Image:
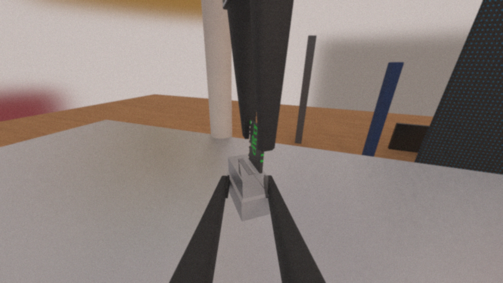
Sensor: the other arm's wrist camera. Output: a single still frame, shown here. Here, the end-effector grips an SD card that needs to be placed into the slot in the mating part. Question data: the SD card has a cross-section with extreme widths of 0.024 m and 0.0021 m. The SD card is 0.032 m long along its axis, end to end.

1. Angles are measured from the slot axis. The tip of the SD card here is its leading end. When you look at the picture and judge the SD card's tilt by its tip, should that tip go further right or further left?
The tip should go further right.
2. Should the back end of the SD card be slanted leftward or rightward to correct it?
It should be slanted leftward.
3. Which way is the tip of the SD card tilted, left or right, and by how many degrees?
Left, 3 degrees
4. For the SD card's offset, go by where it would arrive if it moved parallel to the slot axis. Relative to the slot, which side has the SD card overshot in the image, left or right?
Right
